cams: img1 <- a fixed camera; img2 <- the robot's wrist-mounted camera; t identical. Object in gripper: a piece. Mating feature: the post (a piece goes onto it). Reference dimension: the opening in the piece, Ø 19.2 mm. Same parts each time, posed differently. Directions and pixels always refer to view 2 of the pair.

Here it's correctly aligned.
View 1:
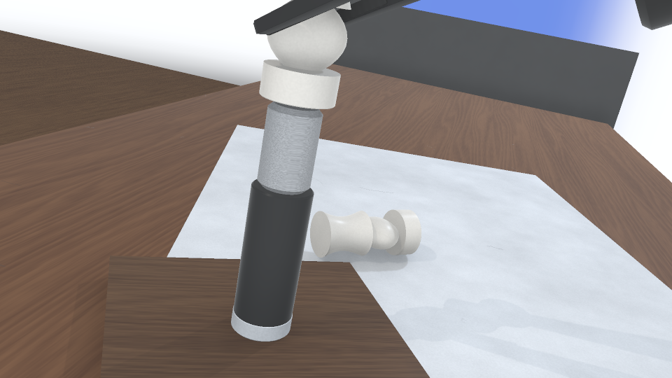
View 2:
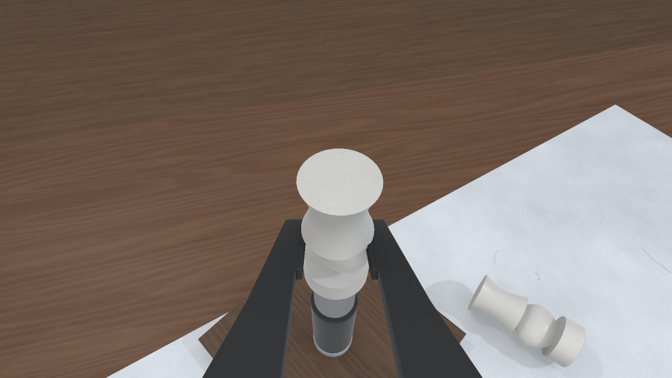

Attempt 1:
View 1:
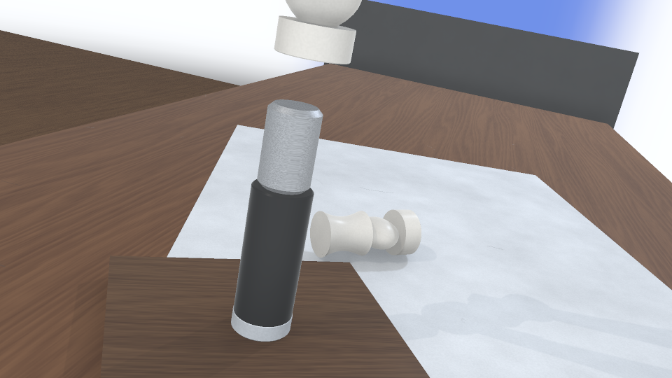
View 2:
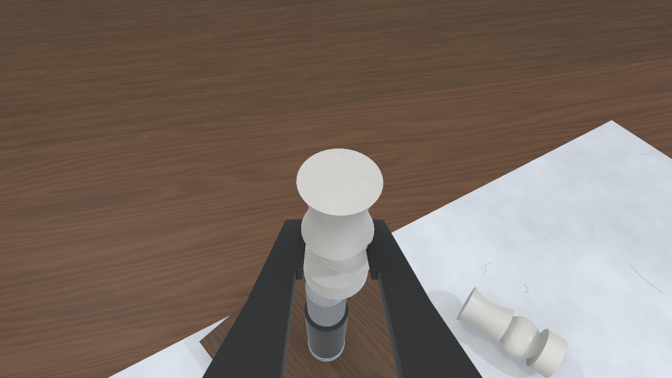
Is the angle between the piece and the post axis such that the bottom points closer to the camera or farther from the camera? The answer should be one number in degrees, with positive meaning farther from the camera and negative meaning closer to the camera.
0
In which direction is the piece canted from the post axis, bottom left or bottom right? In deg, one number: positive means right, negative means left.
0
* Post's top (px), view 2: [326, 284]
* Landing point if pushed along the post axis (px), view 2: [334, 286]
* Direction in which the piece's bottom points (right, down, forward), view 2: [0.00, 0.63, 0.78]

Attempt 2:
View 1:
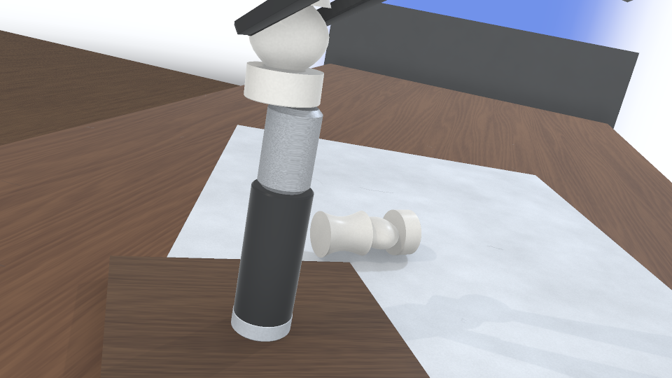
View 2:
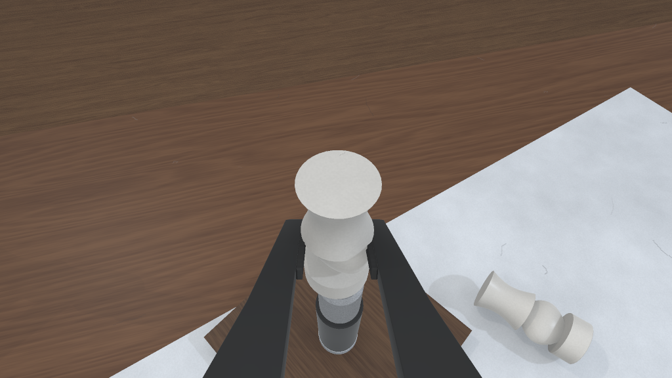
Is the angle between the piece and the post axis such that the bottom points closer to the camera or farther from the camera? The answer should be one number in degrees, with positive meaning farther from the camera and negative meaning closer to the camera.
-3
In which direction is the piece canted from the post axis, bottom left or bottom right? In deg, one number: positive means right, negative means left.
0
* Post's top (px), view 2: [340, 280]
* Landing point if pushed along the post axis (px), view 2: [336, 269]
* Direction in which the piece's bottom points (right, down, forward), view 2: [0.01, 0.61, 0.79]
